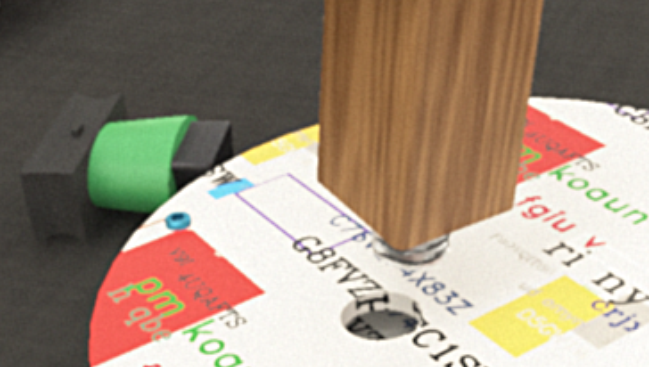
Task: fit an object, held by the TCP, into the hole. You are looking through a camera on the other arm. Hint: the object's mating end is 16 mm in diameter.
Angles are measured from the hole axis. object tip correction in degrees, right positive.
6
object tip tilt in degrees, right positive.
-6
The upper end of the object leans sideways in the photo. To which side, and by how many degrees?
Right, 6°
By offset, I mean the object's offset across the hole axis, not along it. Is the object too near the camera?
No
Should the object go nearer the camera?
Yes
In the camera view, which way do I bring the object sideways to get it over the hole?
To the left
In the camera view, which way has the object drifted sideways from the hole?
To the right
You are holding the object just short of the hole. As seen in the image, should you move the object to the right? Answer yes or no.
No
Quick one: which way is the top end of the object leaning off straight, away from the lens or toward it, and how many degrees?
Toward the lens, 3°
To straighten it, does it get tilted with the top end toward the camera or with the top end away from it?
Top away
